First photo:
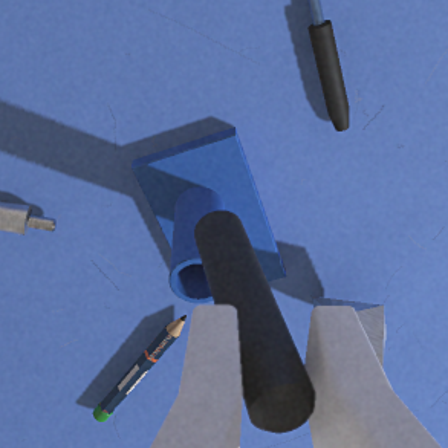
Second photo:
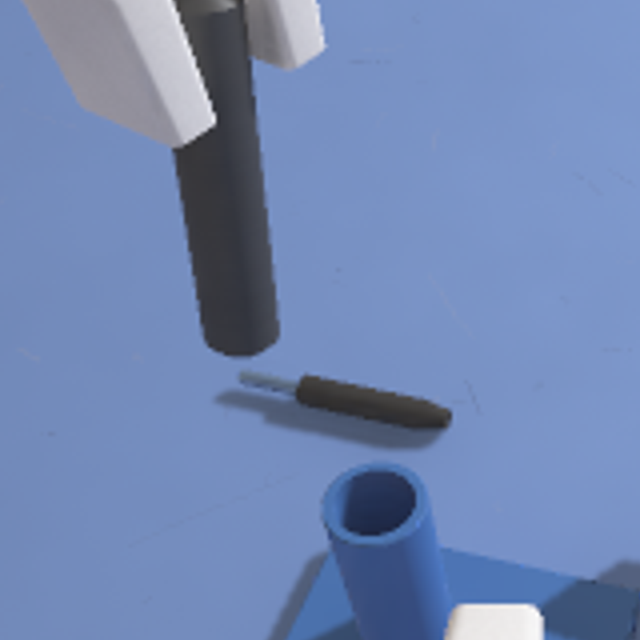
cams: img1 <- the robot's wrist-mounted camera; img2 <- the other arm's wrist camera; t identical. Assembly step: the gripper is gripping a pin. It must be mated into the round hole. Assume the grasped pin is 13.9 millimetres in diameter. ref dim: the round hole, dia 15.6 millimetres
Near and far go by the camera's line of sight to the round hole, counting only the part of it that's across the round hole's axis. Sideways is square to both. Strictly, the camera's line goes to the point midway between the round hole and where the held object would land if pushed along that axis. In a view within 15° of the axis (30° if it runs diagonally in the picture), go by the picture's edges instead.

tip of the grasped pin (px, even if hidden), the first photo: (217, 227)
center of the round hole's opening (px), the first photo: (198, 281)
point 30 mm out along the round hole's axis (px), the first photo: (197, 344)
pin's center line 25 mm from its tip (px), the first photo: (237, 282)
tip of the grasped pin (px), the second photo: (242, 341)
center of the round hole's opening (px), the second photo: (374, 502)
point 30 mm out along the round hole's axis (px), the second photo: (345, 394)
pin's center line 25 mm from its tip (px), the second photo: (227, 225)
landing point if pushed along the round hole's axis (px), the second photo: (265, 406)
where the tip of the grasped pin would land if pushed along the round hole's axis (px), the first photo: (216, 195)

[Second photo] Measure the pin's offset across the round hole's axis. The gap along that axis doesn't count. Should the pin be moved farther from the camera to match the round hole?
No

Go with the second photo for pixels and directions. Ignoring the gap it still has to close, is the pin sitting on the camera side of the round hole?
No

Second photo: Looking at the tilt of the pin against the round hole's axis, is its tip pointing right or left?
left

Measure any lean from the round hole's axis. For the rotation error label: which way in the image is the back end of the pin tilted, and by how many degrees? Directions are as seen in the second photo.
Right, 9°

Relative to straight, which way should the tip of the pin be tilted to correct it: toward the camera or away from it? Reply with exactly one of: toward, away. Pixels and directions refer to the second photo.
away

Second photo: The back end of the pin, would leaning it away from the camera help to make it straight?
No

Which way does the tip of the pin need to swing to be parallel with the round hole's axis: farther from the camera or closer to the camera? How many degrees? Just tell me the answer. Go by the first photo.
0 degrees
